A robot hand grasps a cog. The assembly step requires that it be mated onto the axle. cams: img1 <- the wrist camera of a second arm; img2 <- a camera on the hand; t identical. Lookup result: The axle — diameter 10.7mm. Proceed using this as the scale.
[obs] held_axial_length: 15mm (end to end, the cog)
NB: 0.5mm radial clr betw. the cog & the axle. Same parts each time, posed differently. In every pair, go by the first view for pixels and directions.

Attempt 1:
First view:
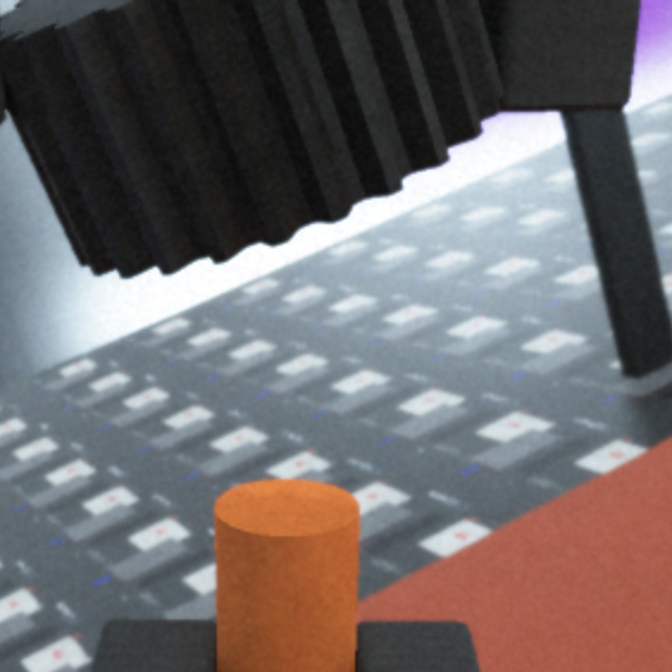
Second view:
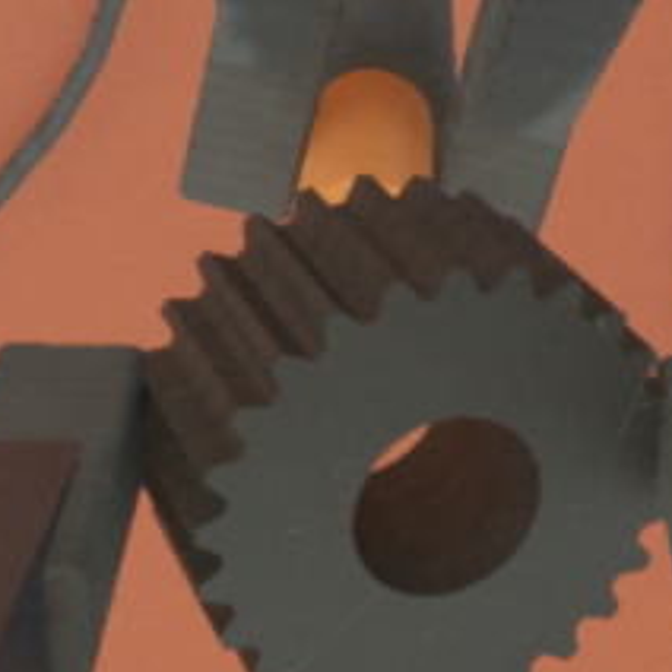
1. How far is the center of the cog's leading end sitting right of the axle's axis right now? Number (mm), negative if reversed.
-0.3
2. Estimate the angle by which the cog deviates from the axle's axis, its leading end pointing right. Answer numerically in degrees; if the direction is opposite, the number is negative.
20.9
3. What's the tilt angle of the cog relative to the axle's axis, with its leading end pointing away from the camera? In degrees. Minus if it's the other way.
5.9
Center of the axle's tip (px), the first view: x=287, y=506
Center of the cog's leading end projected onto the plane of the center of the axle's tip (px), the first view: x=282, y=508
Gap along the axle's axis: 24.1 mm

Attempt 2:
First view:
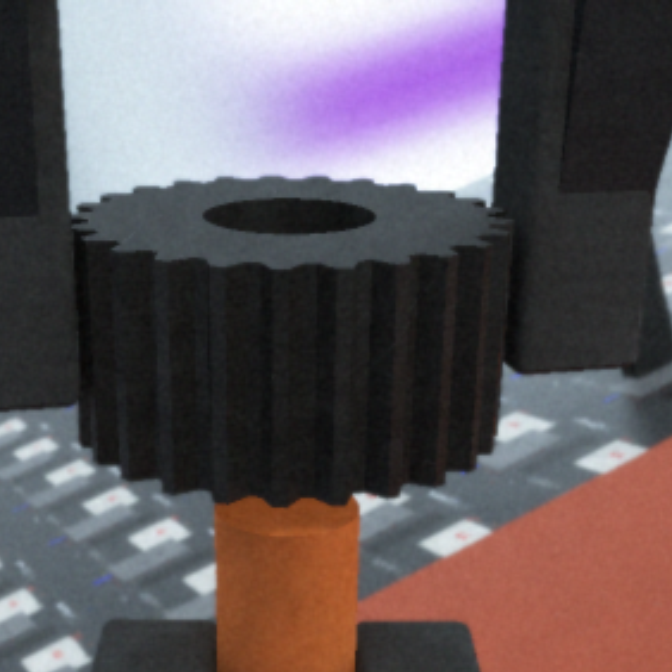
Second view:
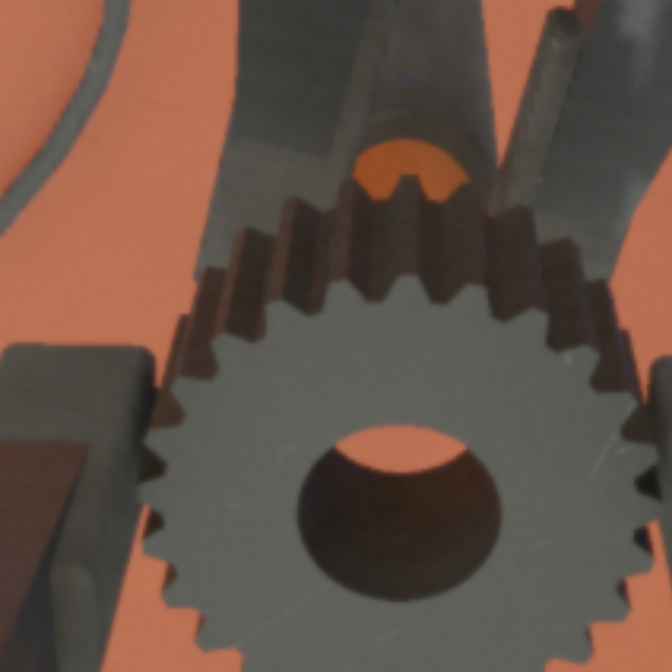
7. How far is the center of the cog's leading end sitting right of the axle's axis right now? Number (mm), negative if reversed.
0.0
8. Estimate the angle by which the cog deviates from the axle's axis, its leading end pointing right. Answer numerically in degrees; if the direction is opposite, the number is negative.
0.0
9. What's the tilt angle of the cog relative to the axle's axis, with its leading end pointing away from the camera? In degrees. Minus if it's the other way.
0.0
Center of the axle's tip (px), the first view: x=287, y=506
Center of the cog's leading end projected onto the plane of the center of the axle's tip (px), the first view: x=287, y=506
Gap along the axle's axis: 6.2 mm

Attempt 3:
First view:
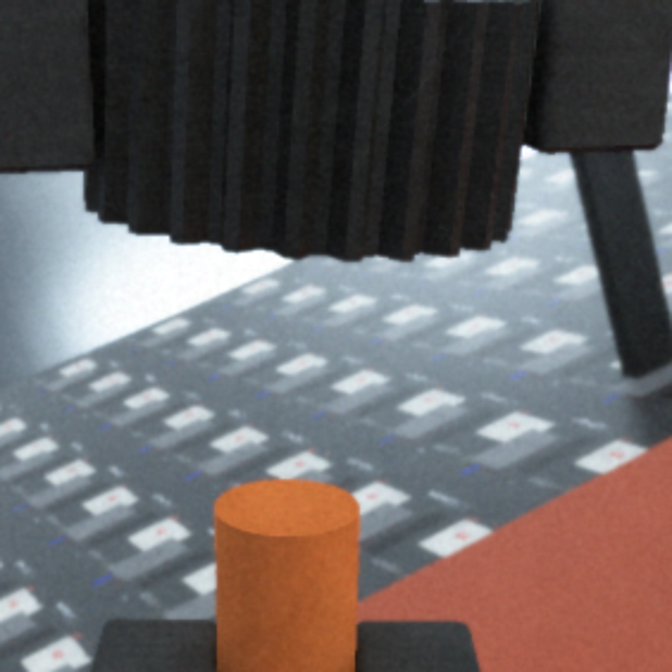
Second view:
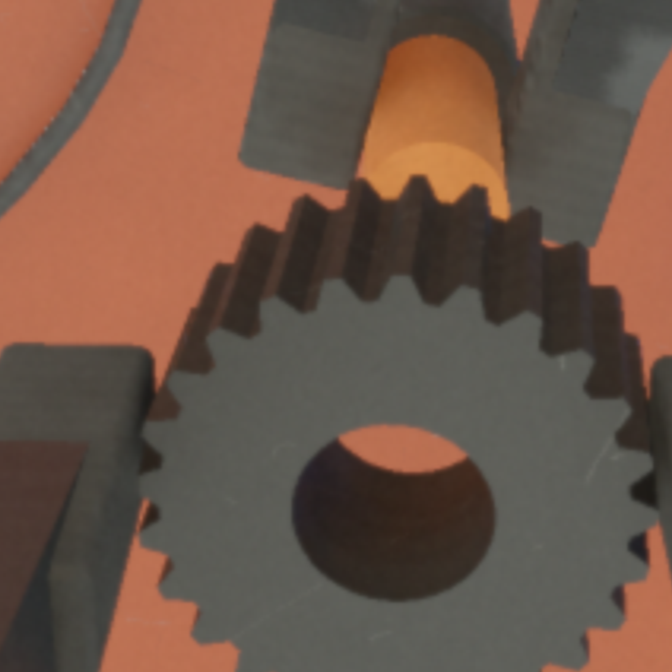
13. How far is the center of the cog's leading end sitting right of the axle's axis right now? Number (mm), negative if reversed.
0.6
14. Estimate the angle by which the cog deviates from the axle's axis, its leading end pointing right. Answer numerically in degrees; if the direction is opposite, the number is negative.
-3.4
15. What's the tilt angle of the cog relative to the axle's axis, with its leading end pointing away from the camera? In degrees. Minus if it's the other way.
-0.9
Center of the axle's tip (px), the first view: x=287, y=506
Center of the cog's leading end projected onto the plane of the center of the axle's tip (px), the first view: x=294, y=484
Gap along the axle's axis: 20.4 mm
